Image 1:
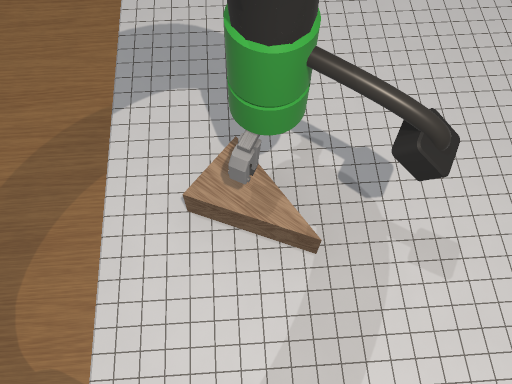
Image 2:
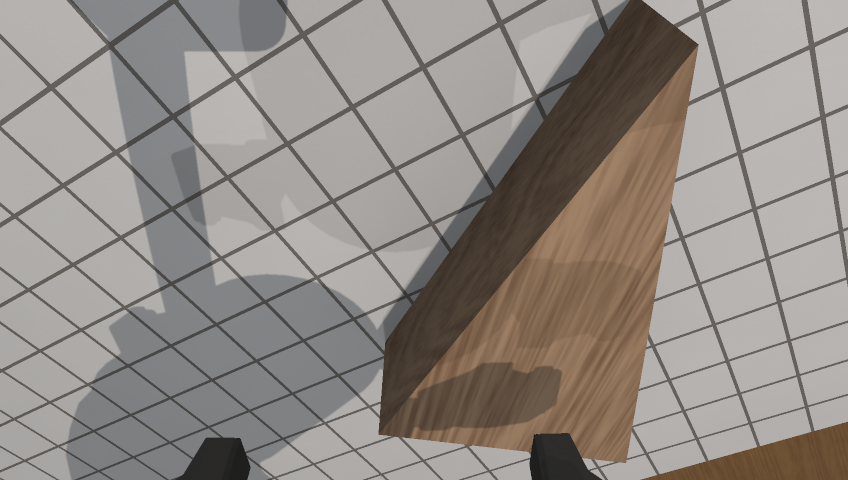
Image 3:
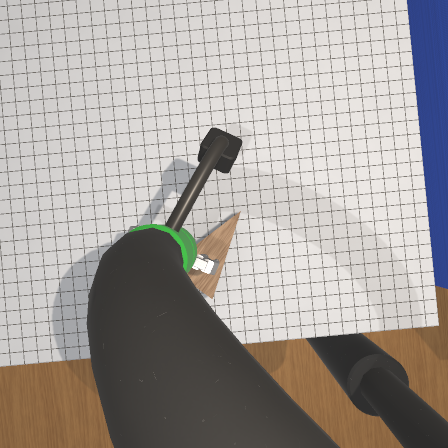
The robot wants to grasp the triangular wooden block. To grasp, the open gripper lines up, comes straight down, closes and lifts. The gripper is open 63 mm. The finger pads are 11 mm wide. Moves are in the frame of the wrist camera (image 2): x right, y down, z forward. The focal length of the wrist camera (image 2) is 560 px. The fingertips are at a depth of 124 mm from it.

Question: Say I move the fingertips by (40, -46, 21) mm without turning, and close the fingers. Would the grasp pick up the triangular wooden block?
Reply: Yes

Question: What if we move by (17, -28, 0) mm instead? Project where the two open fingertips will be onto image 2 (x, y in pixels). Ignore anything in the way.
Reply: (324, 324) and (610, 319)
